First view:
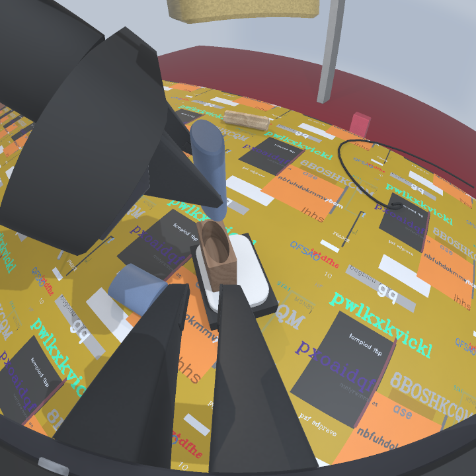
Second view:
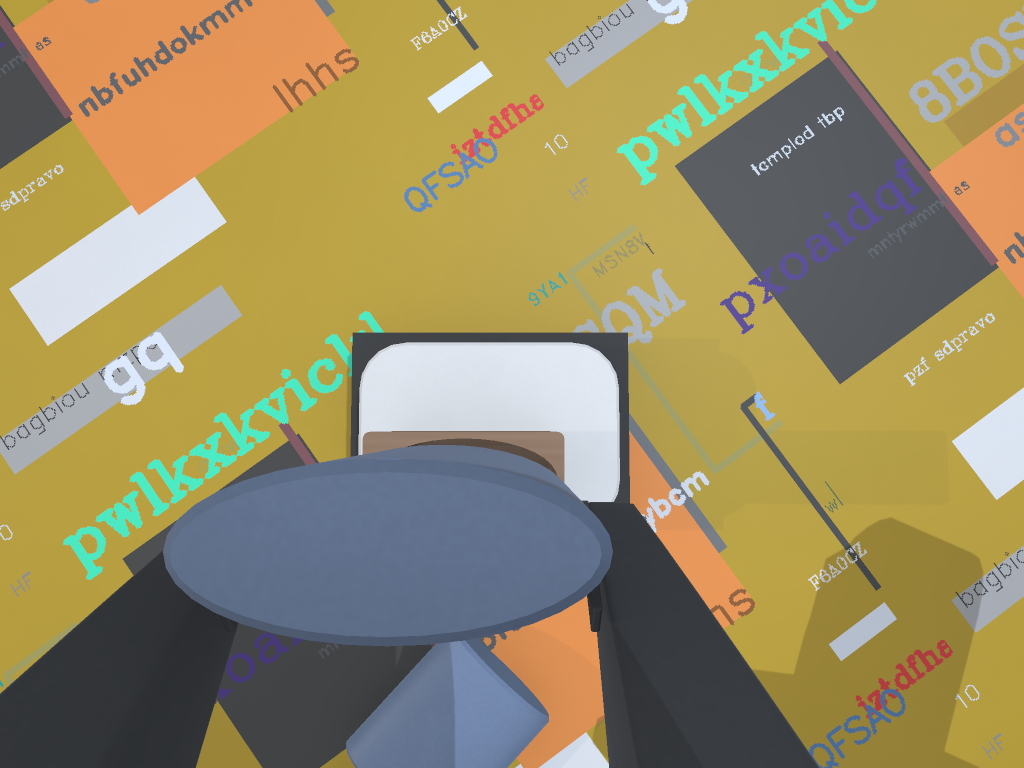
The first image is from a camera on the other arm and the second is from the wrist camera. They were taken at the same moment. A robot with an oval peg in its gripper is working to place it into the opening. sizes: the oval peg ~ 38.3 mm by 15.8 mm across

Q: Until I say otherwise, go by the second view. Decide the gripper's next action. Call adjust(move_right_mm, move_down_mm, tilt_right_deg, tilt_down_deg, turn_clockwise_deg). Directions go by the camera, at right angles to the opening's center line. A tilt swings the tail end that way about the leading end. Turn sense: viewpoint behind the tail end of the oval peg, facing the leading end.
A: adjust(0.3, 0.5, 0, 0, 0)
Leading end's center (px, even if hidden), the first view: (212, 200)
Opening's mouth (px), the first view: (215, 240)
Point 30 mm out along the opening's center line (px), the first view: (212, 211)
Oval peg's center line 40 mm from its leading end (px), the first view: (206, 143)
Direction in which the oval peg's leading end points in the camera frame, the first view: [0.00, 0.62, 0.78]
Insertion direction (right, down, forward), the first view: [0.00, 0.63, 0.78]
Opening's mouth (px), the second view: (463, 479)
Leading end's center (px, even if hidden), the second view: (442, 496)
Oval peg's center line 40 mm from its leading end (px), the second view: (397, 542)
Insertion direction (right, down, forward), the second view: [0.00, 0.07, 1.00]
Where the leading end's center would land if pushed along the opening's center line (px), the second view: (461, 477)
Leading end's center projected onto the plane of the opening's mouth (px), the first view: (215, 240)
